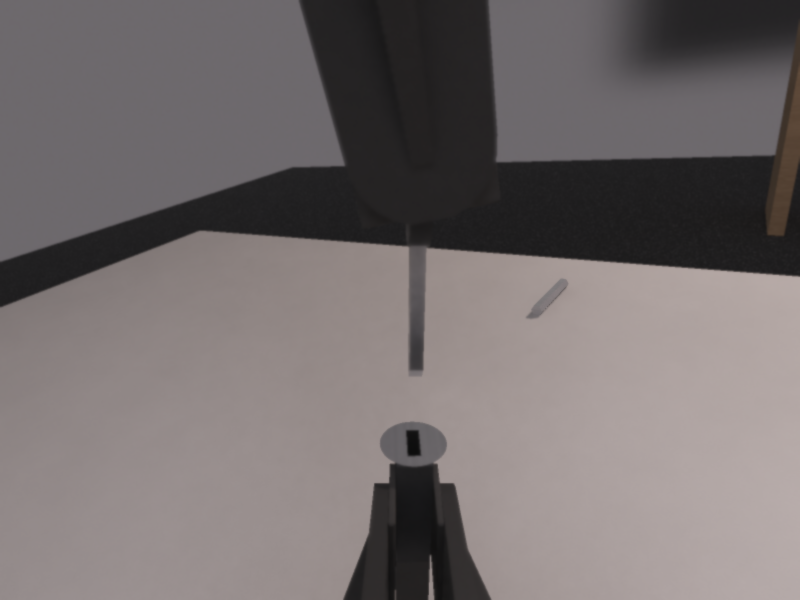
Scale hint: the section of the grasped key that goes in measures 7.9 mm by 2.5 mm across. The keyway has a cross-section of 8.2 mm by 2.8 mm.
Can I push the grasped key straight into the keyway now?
Yes. It's lined up and straight, so slide it straight in.
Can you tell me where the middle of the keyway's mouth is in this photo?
[413, 442]
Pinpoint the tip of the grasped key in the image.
[414, 373]
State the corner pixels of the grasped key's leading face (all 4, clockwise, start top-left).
[408, 369], [421, 369], [421, 376], [408, 376]
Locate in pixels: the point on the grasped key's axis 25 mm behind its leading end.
[417, 249]
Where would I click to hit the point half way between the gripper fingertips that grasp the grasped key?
[425, 199]
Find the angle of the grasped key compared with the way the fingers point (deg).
11°
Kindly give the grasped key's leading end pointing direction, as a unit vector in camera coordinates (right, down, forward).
[0.00, 0.92, 0.40]
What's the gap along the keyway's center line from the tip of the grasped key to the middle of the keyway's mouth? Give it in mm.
17 mm
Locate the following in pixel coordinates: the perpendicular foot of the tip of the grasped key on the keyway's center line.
[414, 373]
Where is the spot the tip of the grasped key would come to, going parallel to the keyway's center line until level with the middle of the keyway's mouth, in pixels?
[413, 442]
